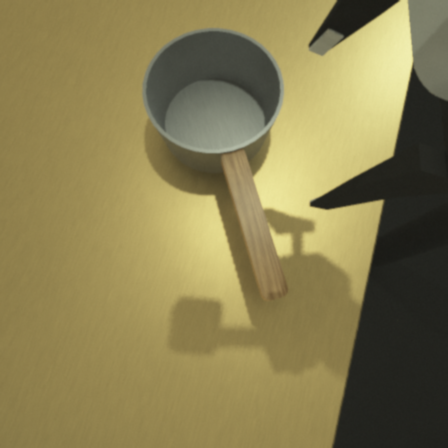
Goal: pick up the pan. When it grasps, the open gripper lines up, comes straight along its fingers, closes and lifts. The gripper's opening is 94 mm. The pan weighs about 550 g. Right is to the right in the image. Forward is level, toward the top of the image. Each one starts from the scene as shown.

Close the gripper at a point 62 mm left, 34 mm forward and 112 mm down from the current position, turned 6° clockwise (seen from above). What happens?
It swings in the fingers, since they grip too far from its center of mass.

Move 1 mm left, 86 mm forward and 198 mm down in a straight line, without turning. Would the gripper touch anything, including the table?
Yes.

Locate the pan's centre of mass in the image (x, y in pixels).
[216, 118]

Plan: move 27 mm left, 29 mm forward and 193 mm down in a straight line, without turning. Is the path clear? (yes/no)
no

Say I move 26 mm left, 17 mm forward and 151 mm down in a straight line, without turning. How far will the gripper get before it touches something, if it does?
About 111 mm
